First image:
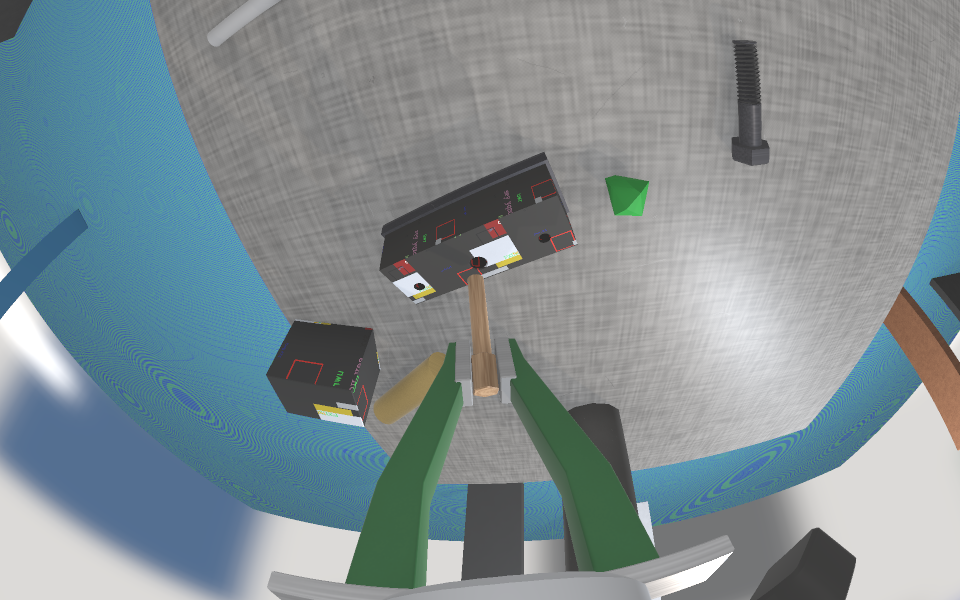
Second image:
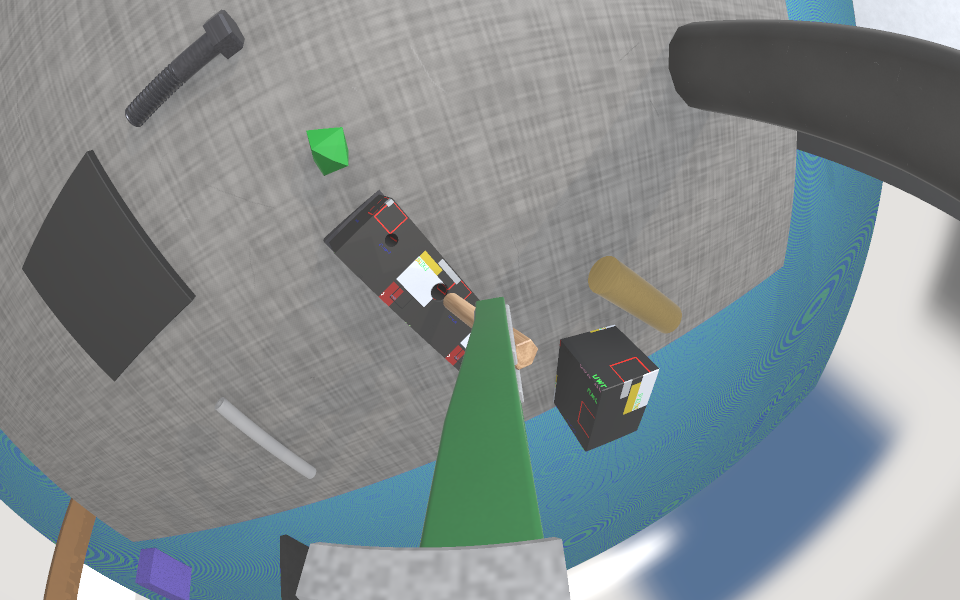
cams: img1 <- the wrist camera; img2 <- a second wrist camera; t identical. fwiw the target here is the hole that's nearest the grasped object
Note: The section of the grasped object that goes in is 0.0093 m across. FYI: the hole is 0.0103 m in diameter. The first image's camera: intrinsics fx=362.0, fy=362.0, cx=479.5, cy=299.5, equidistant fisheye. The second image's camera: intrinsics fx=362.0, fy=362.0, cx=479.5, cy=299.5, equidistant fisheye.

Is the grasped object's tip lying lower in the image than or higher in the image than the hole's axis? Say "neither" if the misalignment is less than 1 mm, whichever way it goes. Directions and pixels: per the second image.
Lower

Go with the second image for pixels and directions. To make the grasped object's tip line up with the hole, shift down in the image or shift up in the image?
Up

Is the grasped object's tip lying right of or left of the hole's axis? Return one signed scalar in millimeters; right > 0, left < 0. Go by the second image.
2.1
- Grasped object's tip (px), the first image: (475, 279)
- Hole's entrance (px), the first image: (478, 263)
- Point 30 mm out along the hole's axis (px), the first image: (481, 304)
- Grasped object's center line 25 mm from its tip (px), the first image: (478, 315)
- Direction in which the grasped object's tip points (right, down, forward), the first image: [-0.08, -0.80, 0.59]
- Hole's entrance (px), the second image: (439, 292)
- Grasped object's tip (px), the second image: (451, 301)
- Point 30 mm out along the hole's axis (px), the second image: (462, 311)
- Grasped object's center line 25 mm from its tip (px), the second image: (472, 316)
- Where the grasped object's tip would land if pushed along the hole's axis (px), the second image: (443, 294)
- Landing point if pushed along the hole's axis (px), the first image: (474, 265)
